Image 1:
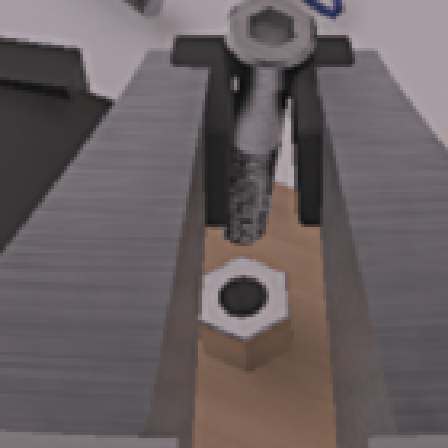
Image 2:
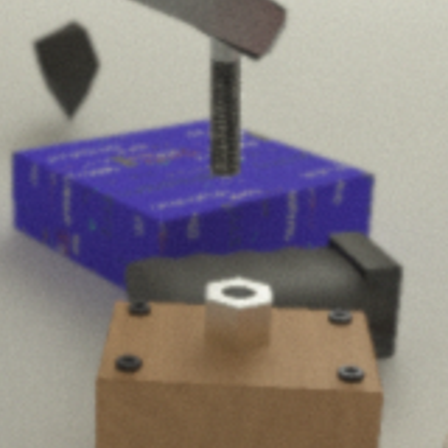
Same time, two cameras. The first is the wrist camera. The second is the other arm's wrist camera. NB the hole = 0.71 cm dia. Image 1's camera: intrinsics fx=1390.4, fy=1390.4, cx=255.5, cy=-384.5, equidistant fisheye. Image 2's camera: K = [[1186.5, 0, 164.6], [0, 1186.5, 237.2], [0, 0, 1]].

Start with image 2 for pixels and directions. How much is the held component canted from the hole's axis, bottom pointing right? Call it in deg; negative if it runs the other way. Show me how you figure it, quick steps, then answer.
Bottom at (225, 171)
20 mm back along its center line: (226, 68)
If it were straight, that would be at (229, 63)
The difference has a component of 3.2 px left
At about 5.69 px/mm, that's 3.2 / 5.69 = 0.6 mm
Its top leans asin(0.6 / 20) = 2° that way, so its bottom points right
Answer: 2
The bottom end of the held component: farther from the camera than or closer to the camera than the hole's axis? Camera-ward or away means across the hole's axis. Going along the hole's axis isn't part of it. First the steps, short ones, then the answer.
Image 2: bottom at (225, 171), hole at (238, 292)
Image 1: bottom at (242, 225), hole at (242, 296)
Let g be the gap along the axis, d the offset away from image 2's camera, and s the offset to the right in image 2
s ≈ -3.6 mm
In image 2 it looks 22.0 mm out along the axis: 0.92 g + 0.39 d = 22.0
In image 1 it looks 1.1 mm across the axis (right is positive): -0.82 d + 0.58 s = 1.1
Solving: g = 25.6 mm, d = -3.9 mm
Answer: Closer
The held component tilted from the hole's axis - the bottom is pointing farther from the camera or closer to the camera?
Farther
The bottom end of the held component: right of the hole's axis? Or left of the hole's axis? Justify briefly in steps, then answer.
Bottom at (225, 171), hole at (238, 292)
Gap along the axis ≈ 25.4 mm
Pushed straight in, it lands at (219, 299)
Its miss has a component of 18.9 px left
Scale that way ≈ 5.22 px/mm
Offset = 18.9 / 5.22 = 3.6 mm
Answer: Left
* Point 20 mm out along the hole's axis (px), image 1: (232, 217)
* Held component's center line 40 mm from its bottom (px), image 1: (269, 40)
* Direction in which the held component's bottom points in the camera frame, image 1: [-0.08, 0.80, 0.60]
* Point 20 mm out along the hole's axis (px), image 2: (243, 193)
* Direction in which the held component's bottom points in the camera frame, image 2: [0.02, 0.87, 0.50]
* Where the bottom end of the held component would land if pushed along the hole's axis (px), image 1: (254, 326)
